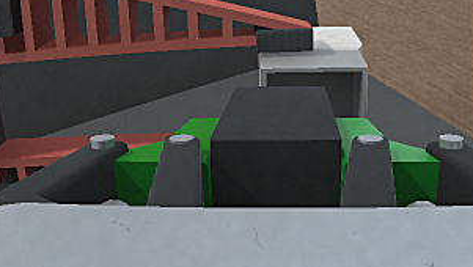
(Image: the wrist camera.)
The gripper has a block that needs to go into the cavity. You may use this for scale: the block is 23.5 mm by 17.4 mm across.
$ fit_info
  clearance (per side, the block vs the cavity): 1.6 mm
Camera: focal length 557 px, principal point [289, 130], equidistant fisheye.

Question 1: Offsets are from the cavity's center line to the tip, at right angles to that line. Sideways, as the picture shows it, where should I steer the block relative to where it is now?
Further right
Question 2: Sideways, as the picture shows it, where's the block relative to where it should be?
Too far left
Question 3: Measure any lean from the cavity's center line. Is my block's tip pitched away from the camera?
Yes.
